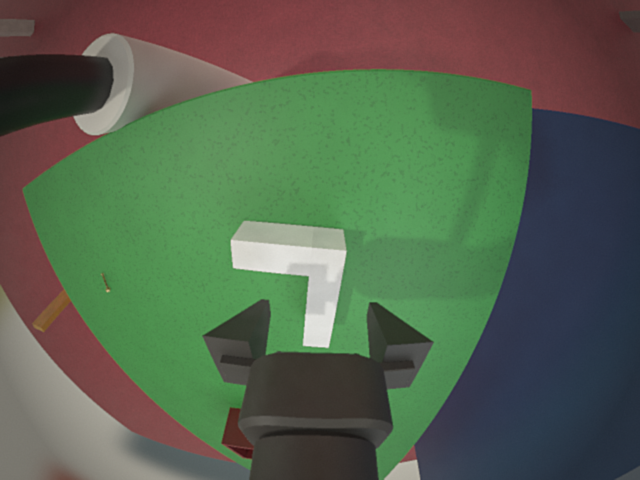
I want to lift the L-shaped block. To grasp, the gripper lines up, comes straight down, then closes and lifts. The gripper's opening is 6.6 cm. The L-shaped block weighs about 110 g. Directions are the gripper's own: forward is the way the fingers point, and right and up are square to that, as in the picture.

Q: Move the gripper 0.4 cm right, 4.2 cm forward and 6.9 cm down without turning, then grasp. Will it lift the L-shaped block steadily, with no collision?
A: Yes
